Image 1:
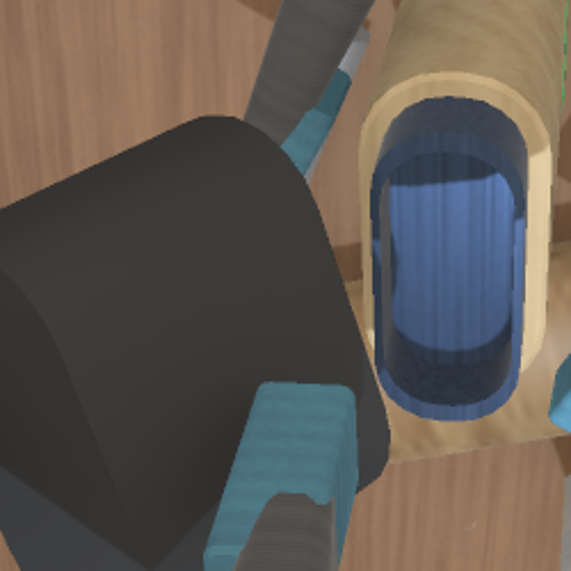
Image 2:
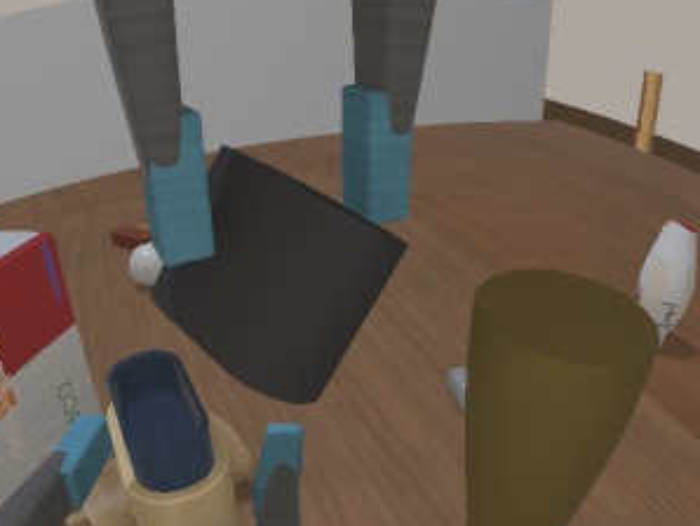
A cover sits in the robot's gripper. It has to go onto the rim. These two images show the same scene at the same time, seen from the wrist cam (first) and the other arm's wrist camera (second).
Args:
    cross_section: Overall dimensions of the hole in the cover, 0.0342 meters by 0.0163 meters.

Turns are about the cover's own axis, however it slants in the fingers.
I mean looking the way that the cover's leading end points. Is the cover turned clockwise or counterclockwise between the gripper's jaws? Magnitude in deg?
Counterclockwise, 21°

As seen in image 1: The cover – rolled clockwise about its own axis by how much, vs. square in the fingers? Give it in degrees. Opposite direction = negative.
-21

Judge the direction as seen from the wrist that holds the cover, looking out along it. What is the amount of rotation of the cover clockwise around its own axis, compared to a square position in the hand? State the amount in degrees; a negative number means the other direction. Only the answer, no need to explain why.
-21

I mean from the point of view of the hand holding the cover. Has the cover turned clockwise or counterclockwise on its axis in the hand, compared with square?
Counterclockwise
